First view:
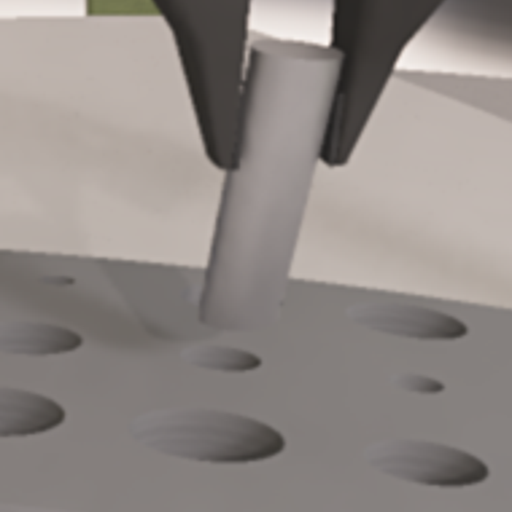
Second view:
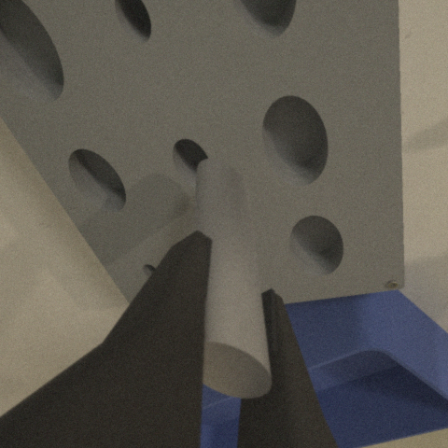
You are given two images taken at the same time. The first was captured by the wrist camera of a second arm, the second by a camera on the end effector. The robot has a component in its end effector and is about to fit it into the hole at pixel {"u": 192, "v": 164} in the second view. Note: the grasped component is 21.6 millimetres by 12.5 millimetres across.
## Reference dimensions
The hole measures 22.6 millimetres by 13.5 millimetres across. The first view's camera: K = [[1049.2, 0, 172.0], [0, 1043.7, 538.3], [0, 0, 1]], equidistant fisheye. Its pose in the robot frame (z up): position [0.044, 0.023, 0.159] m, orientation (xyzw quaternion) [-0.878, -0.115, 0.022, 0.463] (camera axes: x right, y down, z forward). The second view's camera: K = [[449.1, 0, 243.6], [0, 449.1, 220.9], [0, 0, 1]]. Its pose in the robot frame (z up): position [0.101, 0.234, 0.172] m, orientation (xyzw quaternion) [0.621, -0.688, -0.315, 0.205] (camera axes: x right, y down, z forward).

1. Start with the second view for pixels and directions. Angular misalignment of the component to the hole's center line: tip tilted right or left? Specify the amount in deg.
left, 4 deg
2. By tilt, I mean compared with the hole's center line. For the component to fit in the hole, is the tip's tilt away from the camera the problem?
Yes
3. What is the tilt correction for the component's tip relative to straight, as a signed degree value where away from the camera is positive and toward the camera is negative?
-8°
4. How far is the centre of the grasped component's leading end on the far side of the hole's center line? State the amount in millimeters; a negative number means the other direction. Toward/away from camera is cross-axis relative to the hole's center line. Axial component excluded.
-10
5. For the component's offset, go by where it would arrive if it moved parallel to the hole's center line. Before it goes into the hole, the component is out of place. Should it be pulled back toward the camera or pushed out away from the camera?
Pushed out
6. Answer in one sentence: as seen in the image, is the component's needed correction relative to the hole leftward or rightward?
Its needed correction is leftward.
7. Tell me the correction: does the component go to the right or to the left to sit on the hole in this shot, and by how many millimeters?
To the left, 12 millimeters
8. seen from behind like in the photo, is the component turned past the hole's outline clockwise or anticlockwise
anticlockwise
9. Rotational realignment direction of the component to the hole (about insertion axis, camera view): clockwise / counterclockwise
clockwise
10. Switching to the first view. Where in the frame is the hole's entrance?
[220, 358]
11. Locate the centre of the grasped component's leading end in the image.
[237, 316]
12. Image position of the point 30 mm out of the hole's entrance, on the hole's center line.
[230, 258]
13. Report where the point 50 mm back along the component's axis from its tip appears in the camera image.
[277, 139]
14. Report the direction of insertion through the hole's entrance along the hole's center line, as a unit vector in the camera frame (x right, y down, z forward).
[-0.06, 0.77, 0.63]
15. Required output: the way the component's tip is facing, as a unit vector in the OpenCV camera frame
[-0.14, 0.68, 0.72]
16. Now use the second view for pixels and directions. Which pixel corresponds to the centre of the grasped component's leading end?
[223, 183]
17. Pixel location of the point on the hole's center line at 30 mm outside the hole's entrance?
[181, 218]
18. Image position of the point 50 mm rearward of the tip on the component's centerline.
[226, 291]
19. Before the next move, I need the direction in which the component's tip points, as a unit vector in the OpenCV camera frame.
[-0.05, -0.58, 0.81]
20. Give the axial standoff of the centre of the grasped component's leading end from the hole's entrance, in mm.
21 mm
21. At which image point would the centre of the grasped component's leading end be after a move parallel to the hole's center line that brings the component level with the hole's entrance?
[227, 148]
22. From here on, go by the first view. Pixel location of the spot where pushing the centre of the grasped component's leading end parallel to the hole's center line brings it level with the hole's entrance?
[230, 386]
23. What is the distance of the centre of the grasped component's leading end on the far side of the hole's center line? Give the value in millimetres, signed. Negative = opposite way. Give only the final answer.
-15
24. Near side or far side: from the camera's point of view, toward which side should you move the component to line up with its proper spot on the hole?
Far side
